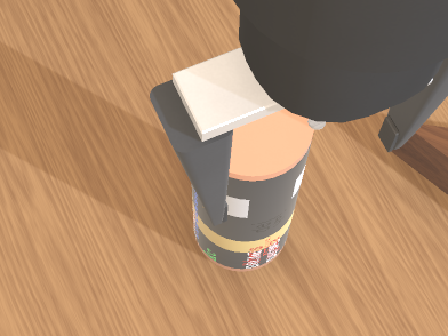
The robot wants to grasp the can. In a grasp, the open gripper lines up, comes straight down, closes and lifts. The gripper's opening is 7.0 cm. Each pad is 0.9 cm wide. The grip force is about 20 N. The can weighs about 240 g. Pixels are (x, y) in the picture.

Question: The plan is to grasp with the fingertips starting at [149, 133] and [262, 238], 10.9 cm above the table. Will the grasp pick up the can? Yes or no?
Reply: No
